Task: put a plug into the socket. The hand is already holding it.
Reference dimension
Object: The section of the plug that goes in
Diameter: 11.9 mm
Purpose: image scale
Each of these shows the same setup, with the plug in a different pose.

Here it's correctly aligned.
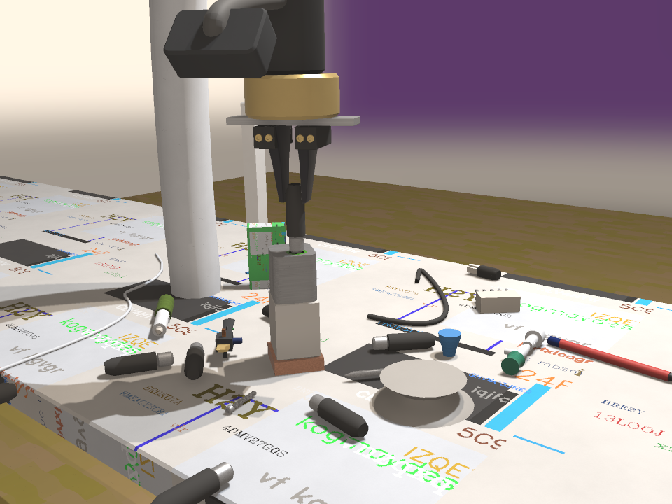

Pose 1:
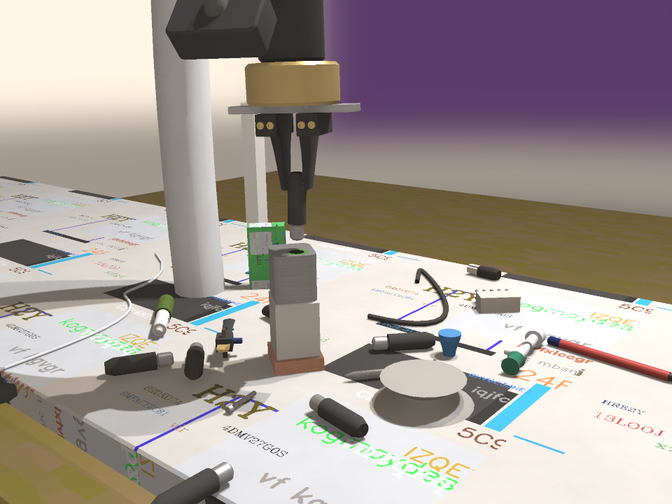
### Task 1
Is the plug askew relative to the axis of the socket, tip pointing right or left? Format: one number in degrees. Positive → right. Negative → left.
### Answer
-1.5
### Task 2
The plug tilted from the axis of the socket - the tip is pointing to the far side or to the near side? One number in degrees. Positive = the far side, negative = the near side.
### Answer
3.1
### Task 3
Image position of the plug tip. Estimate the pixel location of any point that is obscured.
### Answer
x=297, y=239

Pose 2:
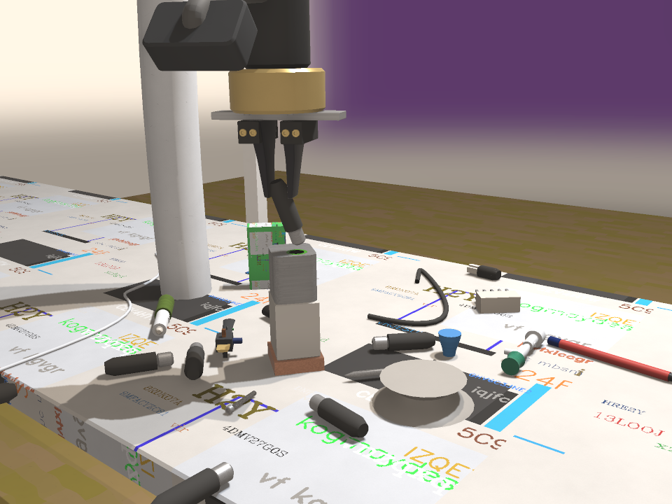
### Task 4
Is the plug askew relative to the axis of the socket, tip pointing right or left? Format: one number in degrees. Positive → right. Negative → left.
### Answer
18.2
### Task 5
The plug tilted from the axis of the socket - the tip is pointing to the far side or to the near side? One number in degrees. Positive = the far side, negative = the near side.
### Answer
8.0
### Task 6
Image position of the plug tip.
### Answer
x=299, y=242

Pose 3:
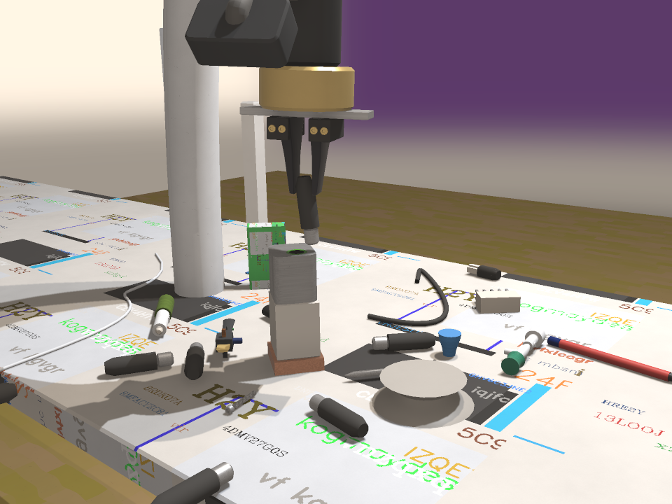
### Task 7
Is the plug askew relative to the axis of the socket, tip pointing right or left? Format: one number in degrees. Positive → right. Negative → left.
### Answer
6.0
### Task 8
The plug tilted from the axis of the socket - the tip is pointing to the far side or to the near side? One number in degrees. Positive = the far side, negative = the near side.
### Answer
-1.1
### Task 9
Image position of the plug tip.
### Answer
x=312, y=243

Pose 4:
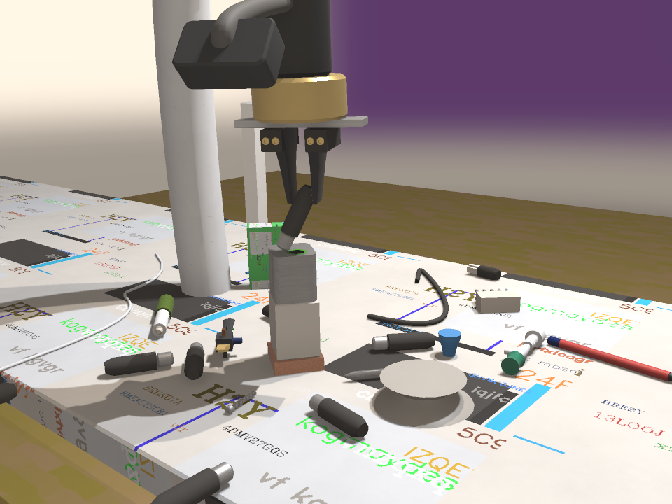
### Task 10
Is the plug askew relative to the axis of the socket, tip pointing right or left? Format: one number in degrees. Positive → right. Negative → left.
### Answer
-25.3
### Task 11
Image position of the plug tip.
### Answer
x=282, y=248

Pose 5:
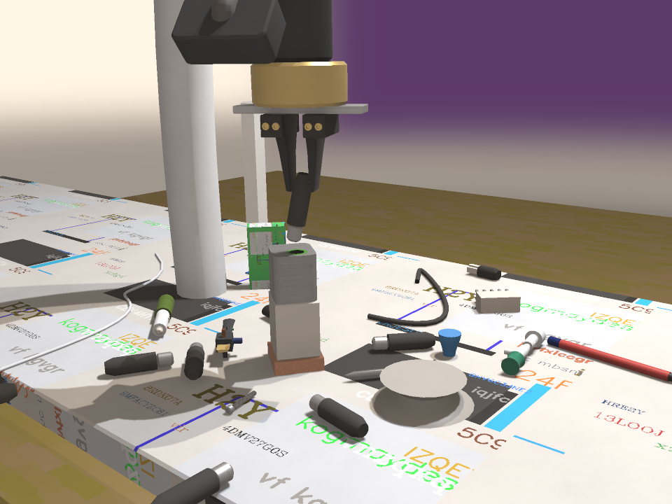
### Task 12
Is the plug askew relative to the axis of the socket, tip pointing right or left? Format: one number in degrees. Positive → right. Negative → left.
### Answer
-10.8
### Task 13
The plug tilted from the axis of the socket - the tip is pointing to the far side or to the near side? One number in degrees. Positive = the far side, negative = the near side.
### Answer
2.9
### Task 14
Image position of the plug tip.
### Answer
x=293, y=240

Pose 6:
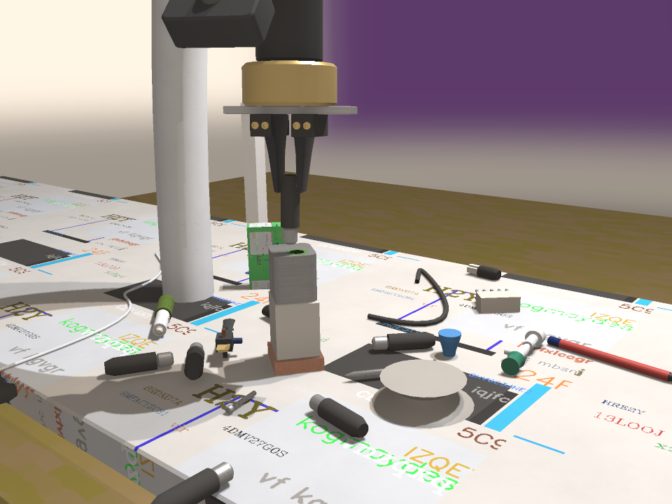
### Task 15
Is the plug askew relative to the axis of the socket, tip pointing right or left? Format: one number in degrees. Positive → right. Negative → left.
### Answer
-1.8
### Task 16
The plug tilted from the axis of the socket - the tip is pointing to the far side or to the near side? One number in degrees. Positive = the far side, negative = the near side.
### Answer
-0.4
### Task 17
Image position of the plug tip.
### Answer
x=290, y=243

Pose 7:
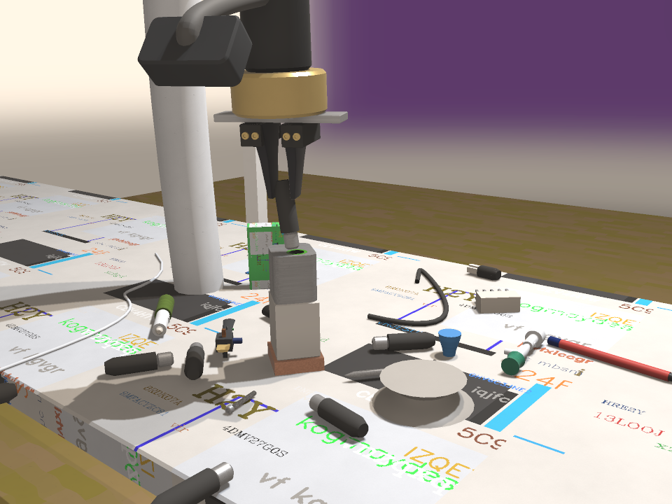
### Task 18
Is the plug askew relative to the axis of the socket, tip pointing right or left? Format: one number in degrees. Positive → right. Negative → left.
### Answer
6.8
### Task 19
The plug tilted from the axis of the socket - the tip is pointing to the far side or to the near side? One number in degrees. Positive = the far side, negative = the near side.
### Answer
-5.6
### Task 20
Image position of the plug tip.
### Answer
x=292, y=248
